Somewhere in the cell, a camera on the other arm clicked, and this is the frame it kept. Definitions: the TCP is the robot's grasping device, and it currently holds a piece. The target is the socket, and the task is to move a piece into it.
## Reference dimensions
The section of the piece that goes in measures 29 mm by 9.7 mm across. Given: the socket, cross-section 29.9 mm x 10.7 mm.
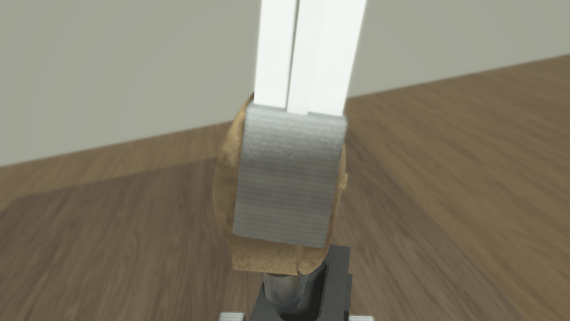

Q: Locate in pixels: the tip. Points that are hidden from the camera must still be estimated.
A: (292, 280)
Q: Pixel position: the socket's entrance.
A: (304, 284)
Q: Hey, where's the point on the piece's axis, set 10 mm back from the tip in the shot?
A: (290, 251)
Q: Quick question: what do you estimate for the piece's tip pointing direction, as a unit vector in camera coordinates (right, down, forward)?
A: [0.06, 0.89, 0.45]
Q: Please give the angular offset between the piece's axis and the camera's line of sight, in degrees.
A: 49 degrees
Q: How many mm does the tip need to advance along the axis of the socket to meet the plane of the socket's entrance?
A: 1.0 mm
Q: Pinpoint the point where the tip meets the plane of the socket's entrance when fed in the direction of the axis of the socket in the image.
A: (292, 283)
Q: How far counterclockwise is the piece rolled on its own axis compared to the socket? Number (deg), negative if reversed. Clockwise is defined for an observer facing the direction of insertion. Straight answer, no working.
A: -1
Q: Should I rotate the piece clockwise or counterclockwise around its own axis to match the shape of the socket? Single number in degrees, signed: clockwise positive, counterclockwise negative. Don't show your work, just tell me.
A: -1
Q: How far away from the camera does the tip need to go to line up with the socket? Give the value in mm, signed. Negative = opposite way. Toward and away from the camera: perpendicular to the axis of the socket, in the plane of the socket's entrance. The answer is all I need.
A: -0.5
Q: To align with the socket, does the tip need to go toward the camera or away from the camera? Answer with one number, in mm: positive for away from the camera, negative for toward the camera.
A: -0.5
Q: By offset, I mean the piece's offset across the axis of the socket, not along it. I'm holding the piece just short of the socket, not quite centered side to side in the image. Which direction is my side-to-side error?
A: Leftward.
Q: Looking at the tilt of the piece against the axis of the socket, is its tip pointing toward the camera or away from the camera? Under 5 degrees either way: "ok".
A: ok
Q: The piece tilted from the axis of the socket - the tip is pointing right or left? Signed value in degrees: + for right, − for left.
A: 5
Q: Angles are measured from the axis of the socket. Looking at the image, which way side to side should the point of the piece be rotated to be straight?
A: Left
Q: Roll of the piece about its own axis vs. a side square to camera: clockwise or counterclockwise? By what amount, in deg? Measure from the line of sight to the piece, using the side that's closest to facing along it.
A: Clockwise, 14 degrees
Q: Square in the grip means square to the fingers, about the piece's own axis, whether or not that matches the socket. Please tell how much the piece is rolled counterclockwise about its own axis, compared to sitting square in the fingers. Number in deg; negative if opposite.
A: -9
